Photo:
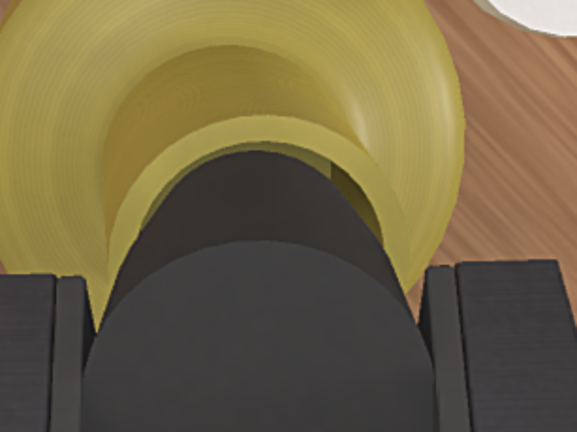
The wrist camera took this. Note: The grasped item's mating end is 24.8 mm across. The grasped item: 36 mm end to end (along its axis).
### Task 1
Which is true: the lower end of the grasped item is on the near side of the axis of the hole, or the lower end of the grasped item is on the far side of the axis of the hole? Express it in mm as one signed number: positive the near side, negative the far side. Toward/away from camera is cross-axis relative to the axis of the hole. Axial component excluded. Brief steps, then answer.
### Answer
Leading end at [254, 253], hole at [259, 265]
Gap along the axis ≈ 10.1 mm
Pushed straight in, it lands at [243, 222]
Its miss has a component of 45.2 px to the near side
Scale that way ≈ 9.37 px/mm
Offset = 45.2 / 9.37 = 4.8 mm
Final answer: 4.8
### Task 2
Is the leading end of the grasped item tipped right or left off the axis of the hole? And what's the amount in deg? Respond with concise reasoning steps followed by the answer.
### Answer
Leading end at [254, 253]
30 mm back along its center line: [257, 377]
If it were straight, that would be at [296, 372]
The difference has a component of 37.9 px left
At about 12.93 px/mm, that's 37.9 / 12.93 = 2.9 mm
Its tail end leans asin(2.9 / 30) = 6° that way, so its leading end points right
Final answer: Right, 6 degrees
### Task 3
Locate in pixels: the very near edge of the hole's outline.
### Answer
[218, 149]
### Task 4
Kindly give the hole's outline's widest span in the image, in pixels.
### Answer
253 px
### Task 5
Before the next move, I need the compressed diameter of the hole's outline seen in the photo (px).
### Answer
237 px
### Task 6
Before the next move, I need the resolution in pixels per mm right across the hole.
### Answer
9.8
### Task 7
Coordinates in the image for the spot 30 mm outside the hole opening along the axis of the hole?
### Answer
[299, 376]
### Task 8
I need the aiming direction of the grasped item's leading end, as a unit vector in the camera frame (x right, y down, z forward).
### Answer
[0.02, -0.40, 0.92]
